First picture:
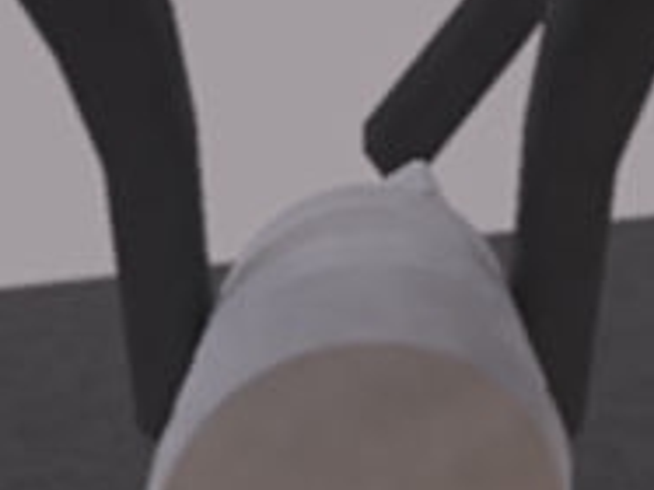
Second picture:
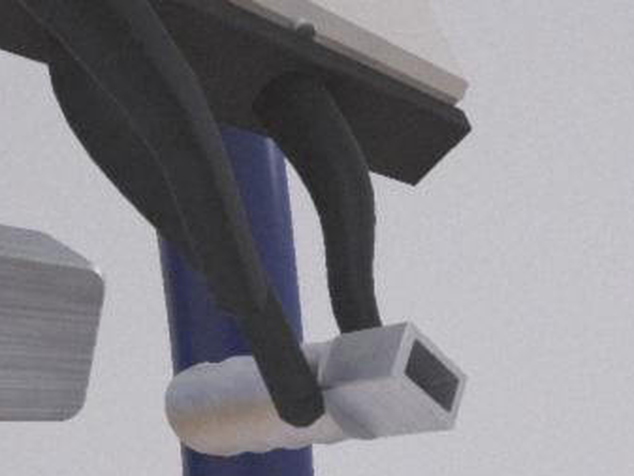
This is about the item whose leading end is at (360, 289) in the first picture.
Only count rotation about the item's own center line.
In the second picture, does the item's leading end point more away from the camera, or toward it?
toward
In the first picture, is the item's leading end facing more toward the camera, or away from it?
away
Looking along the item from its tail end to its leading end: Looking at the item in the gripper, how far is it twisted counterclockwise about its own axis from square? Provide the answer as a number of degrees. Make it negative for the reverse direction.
+30.3
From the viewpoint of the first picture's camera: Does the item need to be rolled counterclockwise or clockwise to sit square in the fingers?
clockwise
